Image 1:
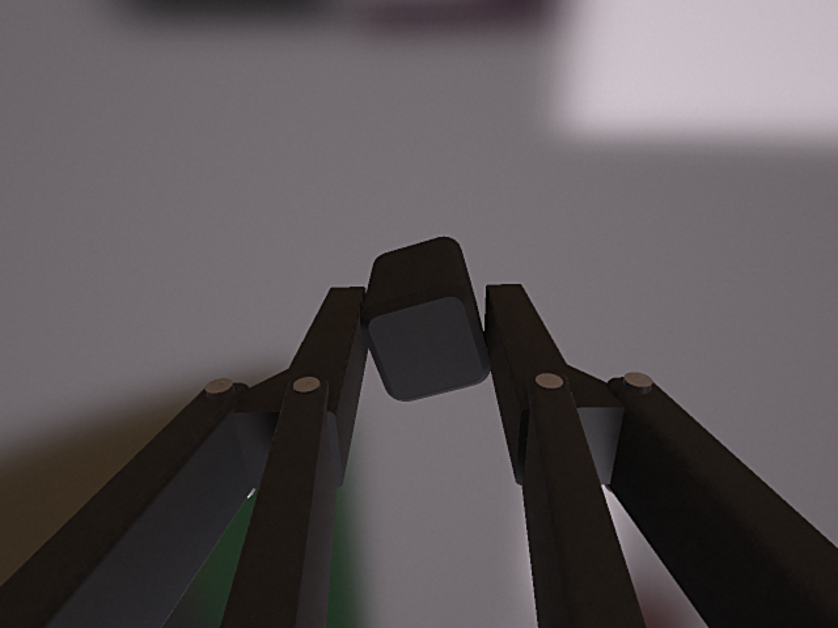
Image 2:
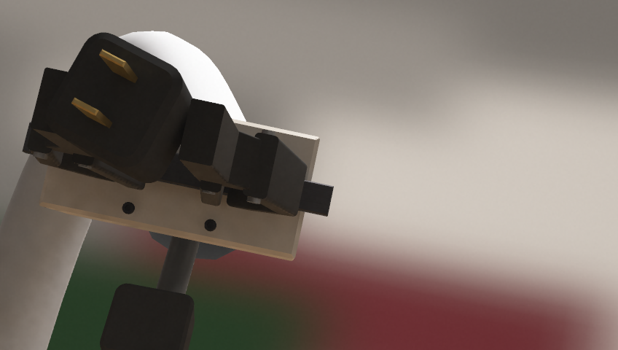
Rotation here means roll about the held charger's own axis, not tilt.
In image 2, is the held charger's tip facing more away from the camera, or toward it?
toward

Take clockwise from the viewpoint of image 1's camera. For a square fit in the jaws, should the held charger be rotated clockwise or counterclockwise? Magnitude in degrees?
clockwise, 16 degrees

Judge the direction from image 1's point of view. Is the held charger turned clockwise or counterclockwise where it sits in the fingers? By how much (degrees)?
counterclockwise, 16 degrees

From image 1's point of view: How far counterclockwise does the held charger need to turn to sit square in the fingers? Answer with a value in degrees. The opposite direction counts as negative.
-16

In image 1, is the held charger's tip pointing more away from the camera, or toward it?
away

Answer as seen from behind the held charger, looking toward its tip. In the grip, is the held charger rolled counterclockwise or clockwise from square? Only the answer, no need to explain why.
counterclockwise
